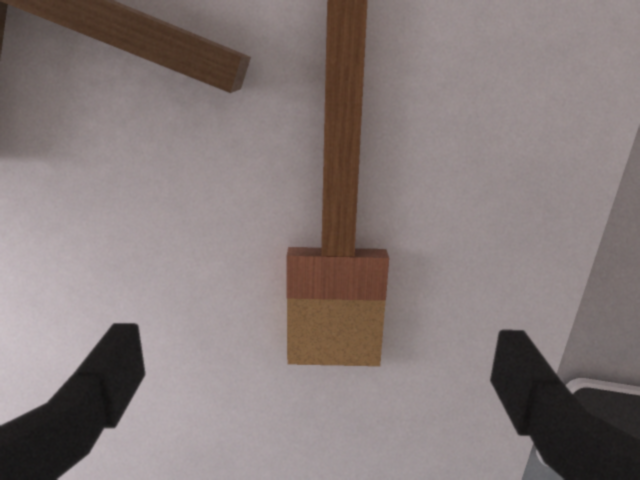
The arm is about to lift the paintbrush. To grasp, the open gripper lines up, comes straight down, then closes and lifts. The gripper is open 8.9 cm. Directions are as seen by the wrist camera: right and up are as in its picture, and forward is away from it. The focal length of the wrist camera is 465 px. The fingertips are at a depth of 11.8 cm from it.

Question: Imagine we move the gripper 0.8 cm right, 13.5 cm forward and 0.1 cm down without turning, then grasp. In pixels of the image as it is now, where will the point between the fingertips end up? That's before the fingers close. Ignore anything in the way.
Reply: [334, 294]

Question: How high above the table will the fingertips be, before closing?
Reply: 1.9 cm

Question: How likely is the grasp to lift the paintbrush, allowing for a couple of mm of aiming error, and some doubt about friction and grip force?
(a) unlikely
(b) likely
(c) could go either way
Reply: a
